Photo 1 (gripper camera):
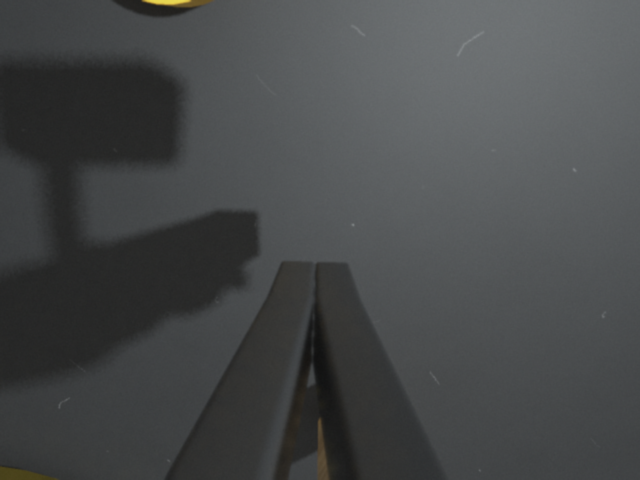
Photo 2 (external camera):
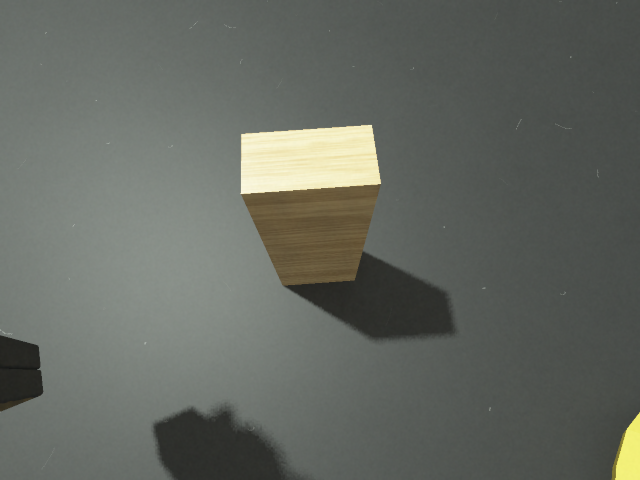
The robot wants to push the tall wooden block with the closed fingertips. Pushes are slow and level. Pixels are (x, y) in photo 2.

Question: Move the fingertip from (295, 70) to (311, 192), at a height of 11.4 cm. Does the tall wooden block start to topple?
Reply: Yes.
